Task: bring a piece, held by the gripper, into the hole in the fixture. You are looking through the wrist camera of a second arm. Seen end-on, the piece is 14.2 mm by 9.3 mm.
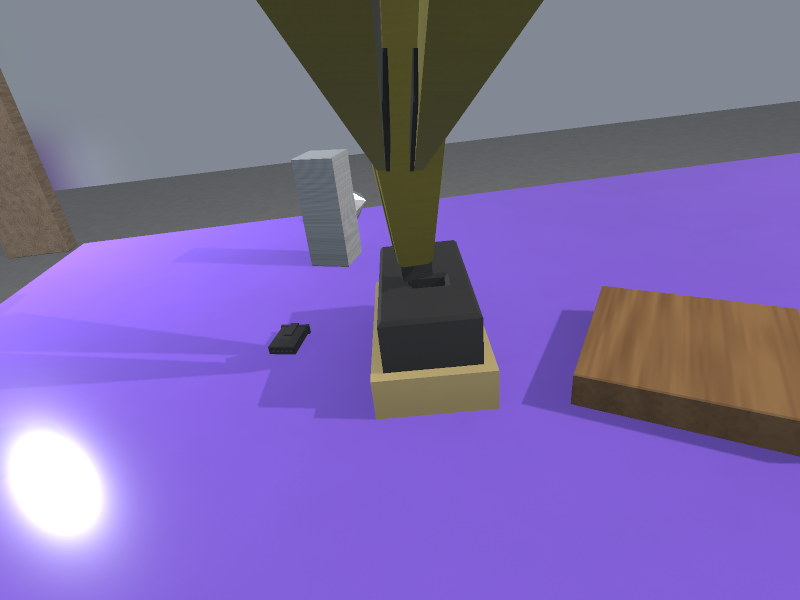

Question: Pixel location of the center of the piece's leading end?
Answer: (415, 274)

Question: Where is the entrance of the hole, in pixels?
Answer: (428, 280)

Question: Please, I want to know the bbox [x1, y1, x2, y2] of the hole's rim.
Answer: [411, 273, 446, 287]

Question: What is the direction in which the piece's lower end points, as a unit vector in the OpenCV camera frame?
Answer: [0.10, 0.77, 0.63]

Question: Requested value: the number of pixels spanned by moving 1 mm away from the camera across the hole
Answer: 0.9

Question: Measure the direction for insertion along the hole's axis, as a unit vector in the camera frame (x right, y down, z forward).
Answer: [0.10, 0.88, 0.46]

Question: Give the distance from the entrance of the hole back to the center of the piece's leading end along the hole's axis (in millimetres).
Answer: 4.0

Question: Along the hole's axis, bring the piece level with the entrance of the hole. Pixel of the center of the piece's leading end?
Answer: (415, 281)

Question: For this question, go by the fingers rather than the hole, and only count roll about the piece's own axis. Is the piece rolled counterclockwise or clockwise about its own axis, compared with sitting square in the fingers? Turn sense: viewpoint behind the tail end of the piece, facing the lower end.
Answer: Counterclockwise

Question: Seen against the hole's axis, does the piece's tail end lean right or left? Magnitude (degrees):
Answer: 0 degrees

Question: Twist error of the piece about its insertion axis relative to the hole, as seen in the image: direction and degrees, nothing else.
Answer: counterclockwise 13°

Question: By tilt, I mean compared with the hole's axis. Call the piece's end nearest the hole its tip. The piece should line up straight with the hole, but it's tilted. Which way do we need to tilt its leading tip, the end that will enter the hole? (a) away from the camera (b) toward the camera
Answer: b
